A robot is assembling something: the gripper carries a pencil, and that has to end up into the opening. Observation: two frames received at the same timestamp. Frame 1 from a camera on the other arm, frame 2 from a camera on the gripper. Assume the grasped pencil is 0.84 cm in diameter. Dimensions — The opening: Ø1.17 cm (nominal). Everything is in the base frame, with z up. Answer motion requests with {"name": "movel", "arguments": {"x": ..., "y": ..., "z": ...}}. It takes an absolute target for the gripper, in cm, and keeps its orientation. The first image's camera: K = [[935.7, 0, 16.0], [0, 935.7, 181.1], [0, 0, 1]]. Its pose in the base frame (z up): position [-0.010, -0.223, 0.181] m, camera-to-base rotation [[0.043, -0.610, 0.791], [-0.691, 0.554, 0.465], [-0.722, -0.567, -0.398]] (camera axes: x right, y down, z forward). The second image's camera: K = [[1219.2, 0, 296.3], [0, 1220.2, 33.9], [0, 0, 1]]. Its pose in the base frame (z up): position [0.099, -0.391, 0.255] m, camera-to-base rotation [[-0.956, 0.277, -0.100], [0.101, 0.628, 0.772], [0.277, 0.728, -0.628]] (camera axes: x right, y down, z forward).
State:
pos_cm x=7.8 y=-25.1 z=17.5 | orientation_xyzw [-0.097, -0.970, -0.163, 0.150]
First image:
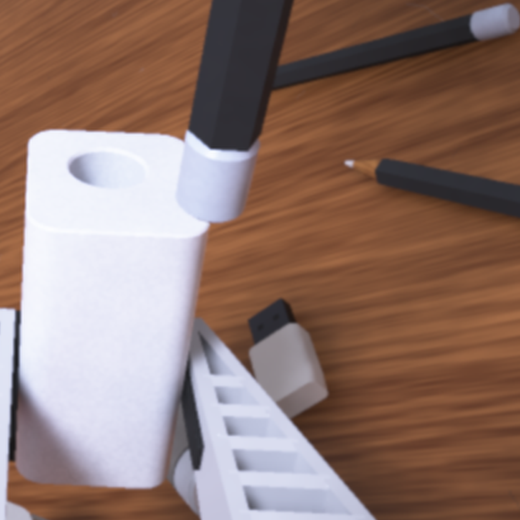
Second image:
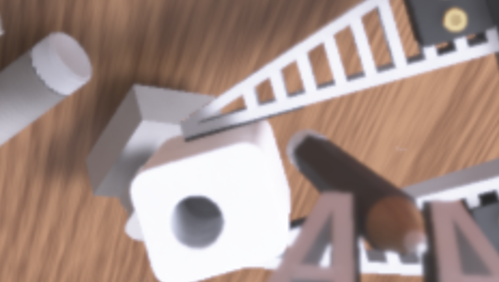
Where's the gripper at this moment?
x=7.8 y=-25.1 z=17.5

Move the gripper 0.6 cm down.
{"name": "movel", "arguments": {"x": 7.8, "y": -25.1, "z": 16.9}}

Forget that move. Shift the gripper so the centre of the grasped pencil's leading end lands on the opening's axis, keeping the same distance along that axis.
{"name": "movel", "arguments": {"x": 10.5, "y": -24.2, "z": 18.0}}
